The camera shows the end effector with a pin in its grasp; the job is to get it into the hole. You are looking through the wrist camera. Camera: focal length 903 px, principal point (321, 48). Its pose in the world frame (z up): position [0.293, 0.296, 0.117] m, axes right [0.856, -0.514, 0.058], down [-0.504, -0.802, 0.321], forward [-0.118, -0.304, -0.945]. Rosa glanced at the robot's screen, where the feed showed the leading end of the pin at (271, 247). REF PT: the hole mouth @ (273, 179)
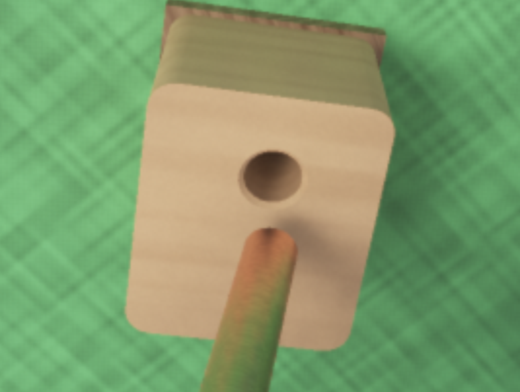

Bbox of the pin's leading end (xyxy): [250, 229, 292, 264]
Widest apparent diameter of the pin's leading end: 43 px
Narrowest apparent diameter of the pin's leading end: 35 px
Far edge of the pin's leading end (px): (271, 264)
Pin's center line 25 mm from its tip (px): (240, 365)
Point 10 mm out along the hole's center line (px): (272, 216)
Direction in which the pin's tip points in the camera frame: [0.10, -0.39, 0.91]
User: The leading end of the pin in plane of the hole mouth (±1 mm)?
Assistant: No
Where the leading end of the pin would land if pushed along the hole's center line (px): (271, 227)
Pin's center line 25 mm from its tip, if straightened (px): (270, 365)
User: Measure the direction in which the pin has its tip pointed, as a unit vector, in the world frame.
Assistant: [0.18, -0.02, -0.98]
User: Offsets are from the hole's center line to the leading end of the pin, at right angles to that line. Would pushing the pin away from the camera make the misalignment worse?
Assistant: Yes
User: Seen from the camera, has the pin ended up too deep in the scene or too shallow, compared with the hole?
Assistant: Too deep
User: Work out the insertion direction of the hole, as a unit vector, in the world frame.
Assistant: [0.05, 0.06, -1.00]
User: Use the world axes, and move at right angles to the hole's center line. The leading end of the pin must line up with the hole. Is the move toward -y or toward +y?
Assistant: +y
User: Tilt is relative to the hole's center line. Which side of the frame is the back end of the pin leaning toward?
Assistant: Left
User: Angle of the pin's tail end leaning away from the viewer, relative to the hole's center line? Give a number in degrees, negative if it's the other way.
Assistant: 1
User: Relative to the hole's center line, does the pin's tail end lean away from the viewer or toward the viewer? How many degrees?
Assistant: Away, 1°
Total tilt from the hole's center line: 9°
